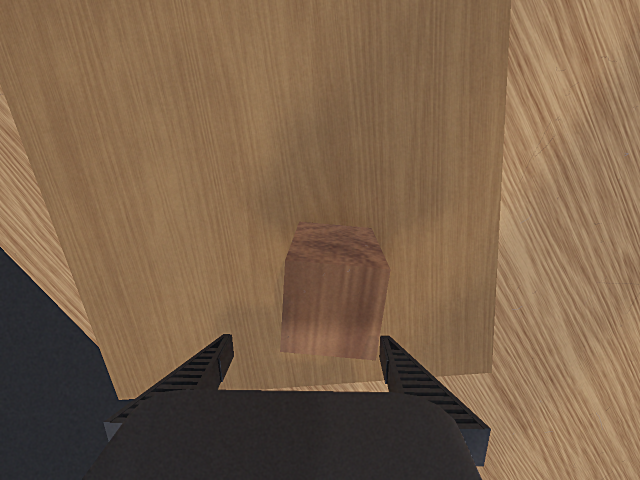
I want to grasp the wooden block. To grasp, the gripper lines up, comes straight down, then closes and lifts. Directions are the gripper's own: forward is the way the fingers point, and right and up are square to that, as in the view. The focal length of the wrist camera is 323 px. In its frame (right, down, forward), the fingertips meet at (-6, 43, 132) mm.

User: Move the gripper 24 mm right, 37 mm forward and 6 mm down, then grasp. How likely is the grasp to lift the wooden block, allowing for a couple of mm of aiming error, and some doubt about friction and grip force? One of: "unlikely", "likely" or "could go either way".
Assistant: unlikely

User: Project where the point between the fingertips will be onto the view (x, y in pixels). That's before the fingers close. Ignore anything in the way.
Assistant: (357, 312)

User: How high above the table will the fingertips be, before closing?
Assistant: 41 mm

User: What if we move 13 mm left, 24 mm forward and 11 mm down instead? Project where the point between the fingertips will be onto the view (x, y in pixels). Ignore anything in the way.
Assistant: (283, 333)

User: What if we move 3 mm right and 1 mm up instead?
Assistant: (313, 344)

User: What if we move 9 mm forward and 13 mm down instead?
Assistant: (307, 359)

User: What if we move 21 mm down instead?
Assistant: (306, 387)
